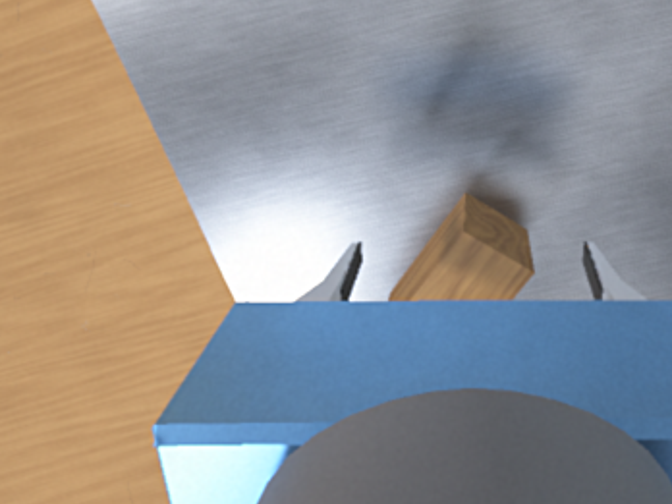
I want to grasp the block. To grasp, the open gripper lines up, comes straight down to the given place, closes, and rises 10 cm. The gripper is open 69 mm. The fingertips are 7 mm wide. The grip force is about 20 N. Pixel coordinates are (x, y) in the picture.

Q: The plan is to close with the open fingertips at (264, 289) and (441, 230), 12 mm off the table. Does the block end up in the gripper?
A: No
